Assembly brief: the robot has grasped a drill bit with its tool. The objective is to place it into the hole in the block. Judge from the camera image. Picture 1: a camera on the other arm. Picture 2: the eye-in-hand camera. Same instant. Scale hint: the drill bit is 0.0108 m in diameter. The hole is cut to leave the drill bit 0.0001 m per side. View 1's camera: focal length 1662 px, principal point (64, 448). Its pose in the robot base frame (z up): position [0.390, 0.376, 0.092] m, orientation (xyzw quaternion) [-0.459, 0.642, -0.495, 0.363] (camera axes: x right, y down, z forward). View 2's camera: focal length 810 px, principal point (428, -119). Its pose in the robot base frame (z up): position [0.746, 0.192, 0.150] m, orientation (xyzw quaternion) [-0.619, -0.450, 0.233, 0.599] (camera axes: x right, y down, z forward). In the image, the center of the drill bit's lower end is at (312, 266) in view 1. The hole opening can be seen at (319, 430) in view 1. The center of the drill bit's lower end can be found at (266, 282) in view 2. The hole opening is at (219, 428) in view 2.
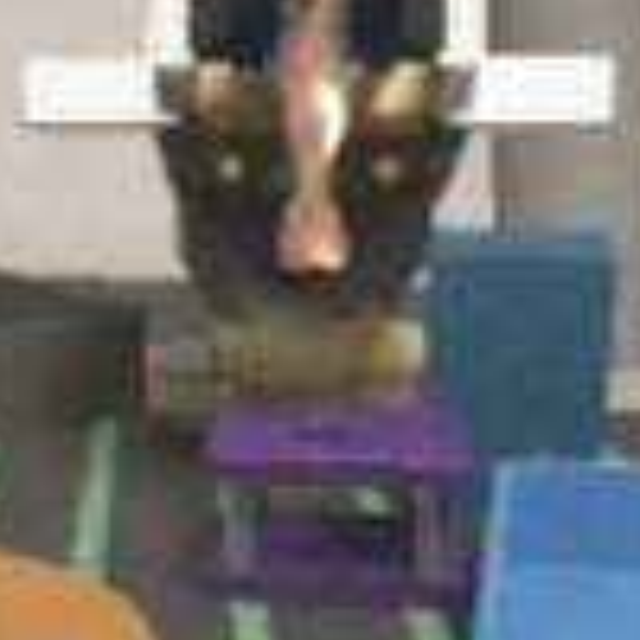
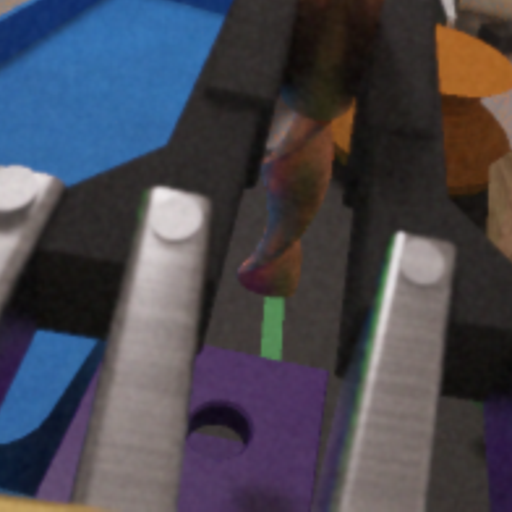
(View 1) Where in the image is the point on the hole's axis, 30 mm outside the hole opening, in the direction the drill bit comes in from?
(324, 254)
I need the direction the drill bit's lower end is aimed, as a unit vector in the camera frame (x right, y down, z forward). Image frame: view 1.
[-0.03, 1.00, -0.08]
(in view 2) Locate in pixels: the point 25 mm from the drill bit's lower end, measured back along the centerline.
(292, 186)
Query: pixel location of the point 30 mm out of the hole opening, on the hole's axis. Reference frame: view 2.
(256, 279)
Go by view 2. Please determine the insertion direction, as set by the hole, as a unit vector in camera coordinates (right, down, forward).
[-0.25, 0.95, 0.17]
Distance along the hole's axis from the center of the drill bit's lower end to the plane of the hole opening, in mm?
28.2 mm
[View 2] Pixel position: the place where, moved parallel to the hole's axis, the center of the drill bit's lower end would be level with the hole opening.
(231, 421)
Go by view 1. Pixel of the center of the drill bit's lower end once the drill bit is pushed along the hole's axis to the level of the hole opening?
(308, 433)
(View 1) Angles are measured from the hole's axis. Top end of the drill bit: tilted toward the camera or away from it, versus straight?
Away
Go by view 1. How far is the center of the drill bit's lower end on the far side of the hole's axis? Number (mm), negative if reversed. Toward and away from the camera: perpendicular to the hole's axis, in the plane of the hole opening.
-2.0
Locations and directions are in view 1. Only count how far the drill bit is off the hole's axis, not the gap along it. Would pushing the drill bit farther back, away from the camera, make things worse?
No
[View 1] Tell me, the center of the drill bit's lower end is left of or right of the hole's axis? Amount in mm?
1.8 mm left
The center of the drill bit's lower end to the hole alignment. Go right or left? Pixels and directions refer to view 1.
right
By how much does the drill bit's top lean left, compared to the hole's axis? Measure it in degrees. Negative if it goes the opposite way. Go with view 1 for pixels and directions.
0
